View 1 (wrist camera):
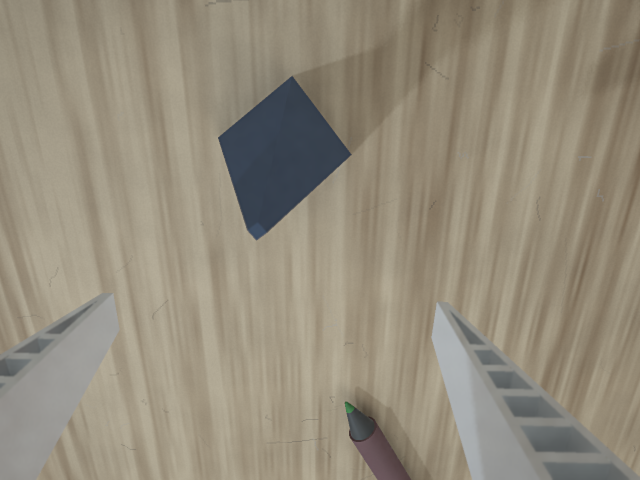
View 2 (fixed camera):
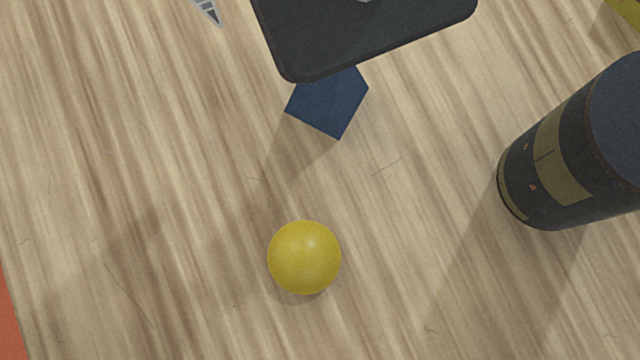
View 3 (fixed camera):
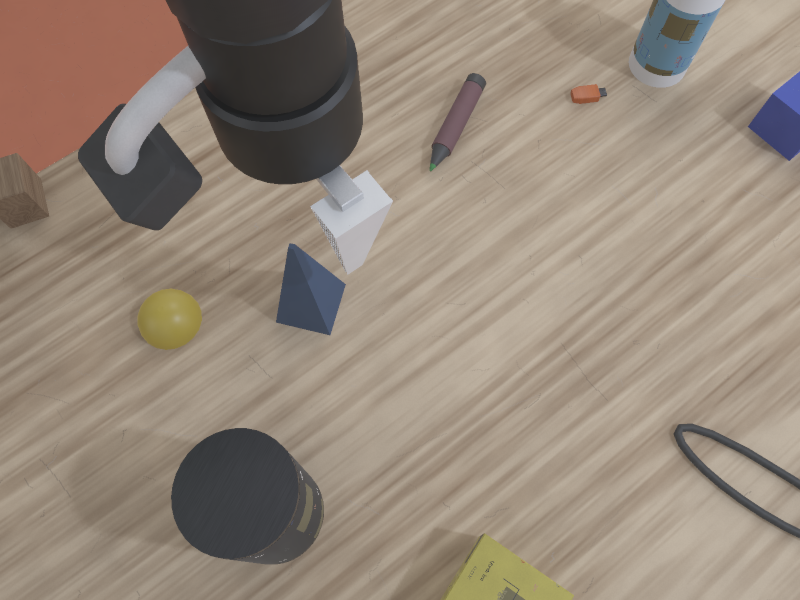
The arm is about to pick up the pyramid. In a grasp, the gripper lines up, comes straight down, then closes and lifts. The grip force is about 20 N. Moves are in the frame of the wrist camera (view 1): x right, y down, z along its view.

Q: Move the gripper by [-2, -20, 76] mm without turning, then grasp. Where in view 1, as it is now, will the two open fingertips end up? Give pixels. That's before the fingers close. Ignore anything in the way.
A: [189, 236] and [384, 241]

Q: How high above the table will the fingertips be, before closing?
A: 26 mm

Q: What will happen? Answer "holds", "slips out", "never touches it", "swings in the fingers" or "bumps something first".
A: never touches it

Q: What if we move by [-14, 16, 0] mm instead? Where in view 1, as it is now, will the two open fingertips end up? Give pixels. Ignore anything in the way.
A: [61, 372] and [379, 380]

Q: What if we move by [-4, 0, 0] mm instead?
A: [102, 311] and [420, 320]

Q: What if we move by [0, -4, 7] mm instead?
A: [127, 294] and [428, 301]
